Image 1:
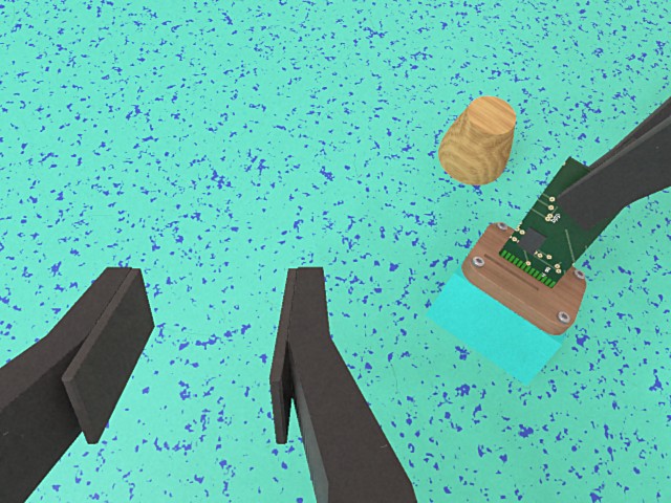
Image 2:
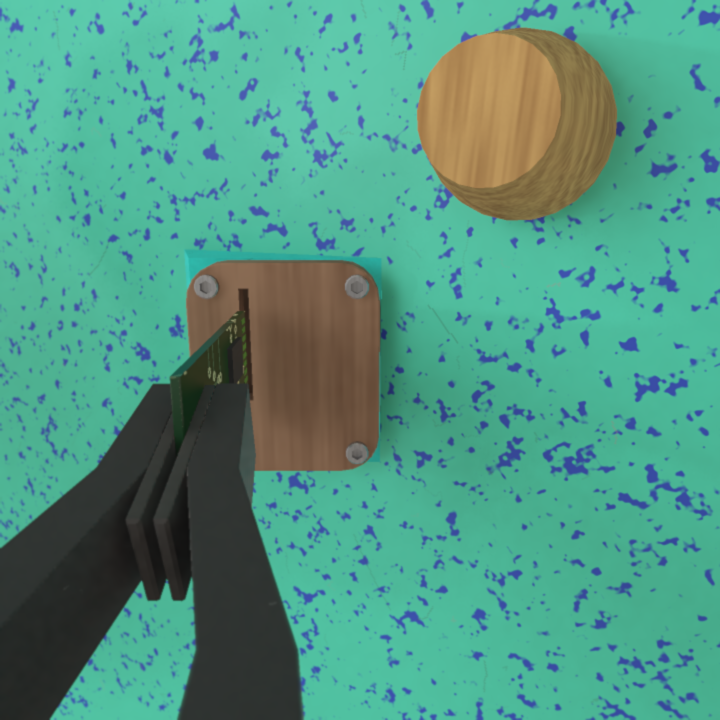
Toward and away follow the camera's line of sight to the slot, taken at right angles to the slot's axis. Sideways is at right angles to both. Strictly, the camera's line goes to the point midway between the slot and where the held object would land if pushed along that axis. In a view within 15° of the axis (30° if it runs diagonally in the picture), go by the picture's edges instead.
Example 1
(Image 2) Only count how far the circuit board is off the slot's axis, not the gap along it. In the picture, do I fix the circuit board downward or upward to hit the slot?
Fix it upward in the picture.
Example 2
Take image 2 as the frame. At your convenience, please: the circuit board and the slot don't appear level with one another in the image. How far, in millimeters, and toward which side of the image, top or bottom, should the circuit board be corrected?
Toward the top, 4.1 mm
